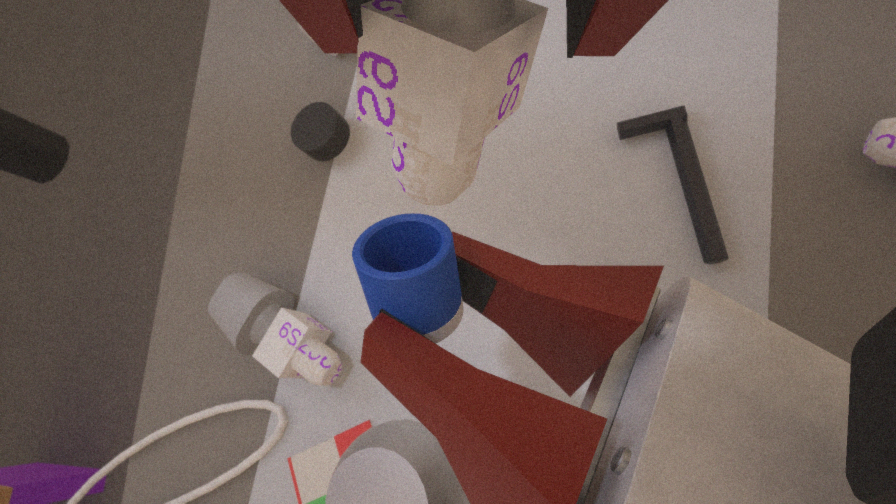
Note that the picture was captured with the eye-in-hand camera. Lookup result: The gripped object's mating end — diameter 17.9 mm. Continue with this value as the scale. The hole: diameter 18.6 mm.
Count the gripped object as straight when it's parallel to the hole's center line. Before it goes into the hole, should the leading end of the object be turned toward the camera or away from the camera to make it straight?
toward
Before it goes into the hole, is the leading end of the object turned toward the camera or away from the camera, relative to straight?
away
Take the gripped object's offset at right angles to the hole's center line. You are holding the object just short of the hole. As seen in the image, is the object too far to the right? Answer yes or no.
Yes
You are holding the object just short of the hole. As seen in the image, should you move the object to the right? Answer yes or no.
No
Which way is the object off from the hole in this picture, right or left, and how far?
Right, 8.9 mm
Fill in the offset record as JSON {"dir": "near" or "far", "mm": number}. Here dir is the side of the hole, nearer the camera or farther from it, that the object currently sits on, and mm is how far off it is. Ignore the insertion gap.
{"dir": "far", "mm": 1.4}
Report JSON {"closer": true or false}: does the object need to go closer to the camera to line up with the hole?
{"closer": true}
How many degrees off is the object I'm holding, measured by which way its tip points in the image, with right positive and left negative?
-15°
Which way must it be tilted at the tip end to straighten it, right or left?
right
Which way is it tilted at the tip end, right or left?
left
